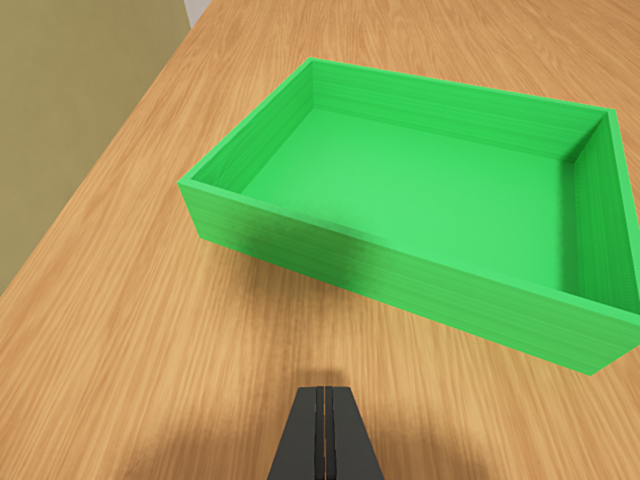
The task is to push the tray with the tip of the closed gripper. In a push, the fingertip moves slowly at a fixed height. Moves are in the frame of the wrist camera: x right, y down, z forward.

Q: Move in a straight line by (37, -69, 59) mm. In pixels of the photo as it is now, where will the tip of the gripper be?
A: (397, 199)

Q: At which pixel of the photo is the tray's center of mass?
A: (408, 183)

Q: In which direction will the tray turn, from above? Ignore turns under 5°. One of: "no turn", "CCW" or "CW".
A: no turn
